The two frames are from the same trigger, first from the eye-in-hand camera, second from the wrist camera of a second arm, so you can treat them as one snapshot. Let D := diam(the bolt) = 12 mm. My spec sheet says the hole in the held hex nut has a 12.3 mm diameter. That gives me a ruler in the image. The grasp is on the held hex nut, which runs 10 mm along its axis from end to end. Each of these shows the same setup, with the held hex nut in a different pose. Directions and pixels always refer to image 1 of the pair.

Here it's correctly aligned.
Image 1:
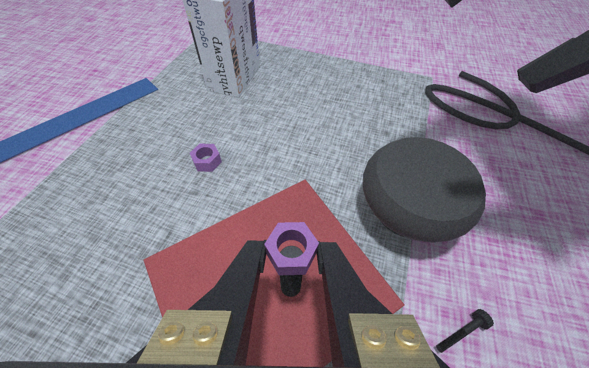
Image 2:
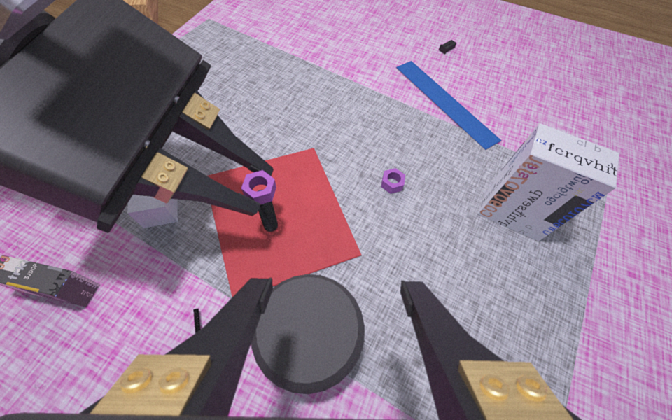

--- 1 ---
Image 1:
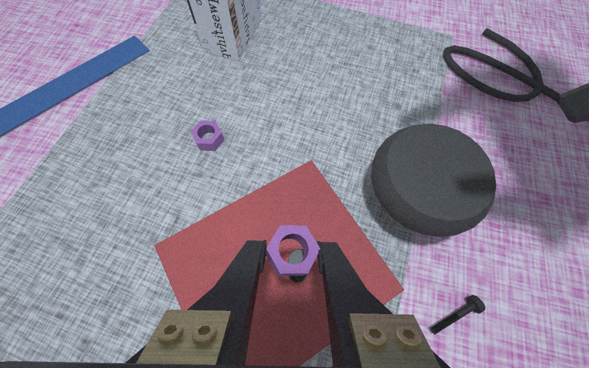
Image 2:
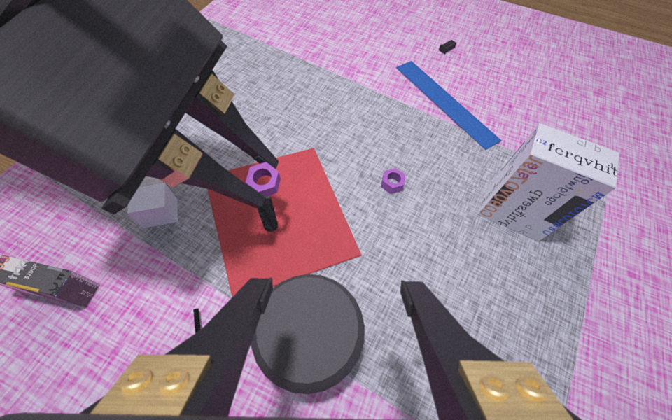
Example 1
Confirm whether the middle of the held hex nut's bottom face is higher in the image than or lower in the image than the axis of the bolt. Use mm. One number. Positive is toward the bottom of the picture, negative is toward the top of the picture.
-2.3
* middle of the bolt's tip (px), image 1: (300, 261)
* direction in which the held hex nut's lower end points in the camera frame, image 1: [-0.17, 0.38, 0.91]
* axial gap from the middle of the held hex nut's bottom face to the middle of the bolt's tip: 8.9 mm

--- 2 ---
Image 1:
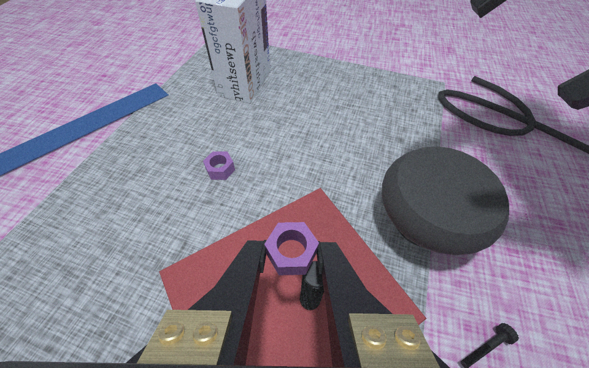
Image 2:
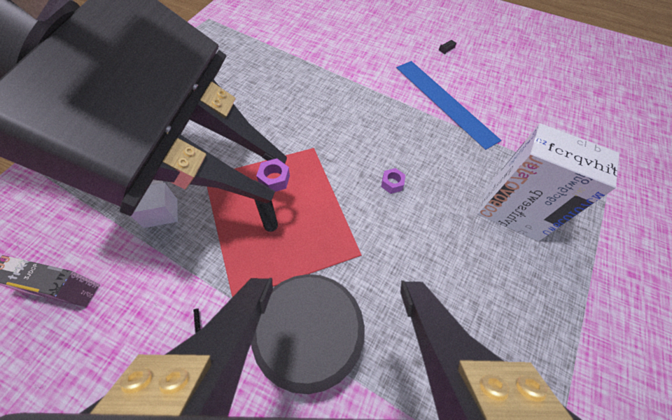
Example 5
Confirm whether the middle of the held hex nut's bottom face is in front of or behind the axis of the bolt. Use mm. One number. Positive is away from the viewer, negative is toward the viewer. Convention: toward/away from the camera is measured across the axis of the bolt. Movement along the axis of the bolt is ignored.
+5.2
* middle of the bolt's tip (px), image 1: (316, 273)
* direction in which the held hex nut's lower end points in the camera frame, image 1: [-0.02, 0.58, 0.81]
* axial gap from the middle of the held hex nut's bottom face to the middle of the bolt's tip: 6.1 mm
